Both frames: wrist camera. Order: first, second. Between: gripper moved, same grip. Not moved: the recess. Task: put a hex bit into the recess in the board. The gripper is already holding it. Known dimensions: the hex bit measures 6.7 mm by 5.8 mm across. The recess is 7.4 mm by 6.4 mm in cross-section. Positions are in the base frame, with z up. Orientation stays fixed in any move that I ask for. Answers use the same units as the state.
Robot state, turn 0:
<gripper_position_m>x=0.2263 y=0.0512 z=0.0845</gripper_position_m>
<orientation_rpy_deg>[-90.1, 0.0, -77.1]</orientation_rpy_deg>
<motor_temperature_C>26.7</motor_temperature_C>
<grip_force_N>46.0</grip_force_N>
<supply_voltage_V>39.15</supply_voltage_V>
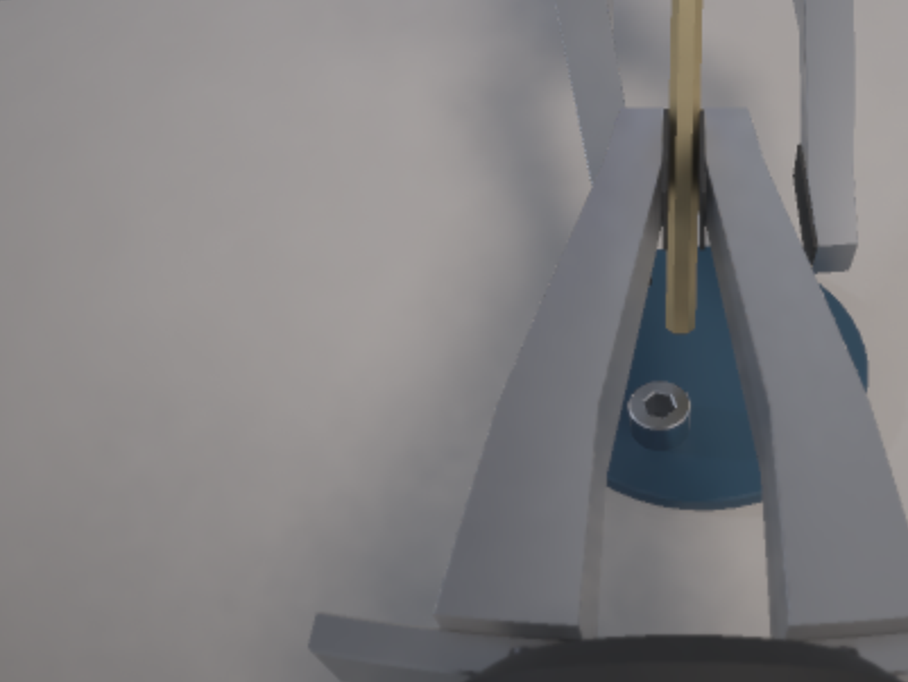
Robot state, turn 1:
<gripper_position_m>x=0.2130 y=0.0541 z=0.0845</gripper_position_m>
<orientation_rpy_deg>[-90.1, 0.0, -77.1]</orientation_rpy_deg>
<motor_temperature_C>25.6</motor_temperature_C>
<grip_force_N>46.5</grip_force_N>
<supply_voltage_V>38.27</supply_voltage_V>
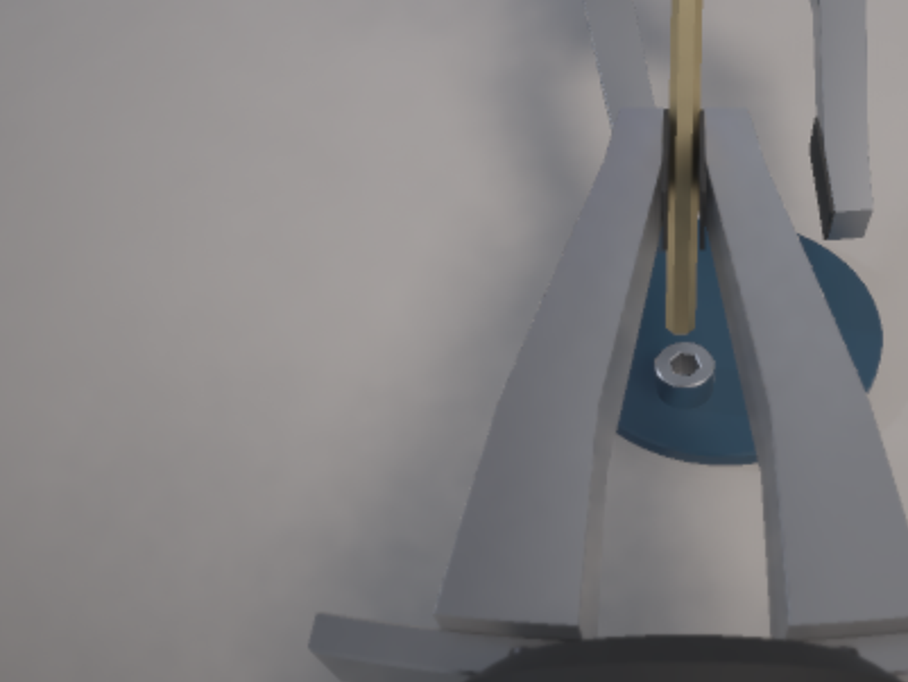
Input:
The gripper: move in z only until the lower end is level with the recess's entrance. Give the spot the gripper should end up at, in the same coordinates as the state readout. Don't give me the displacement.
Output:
x=0.2130 y=0.0541 z=0.0715
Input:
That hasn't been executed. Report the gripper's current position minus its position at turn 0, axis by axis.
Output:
x=-0.0133 y=0.0029 z=0.0000
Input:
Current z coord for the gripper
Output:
0.0845
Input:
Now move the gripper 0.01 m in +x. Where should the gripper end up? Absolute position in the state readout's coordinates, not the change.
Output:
x=0.2230 y=0.0541 z=0.0845
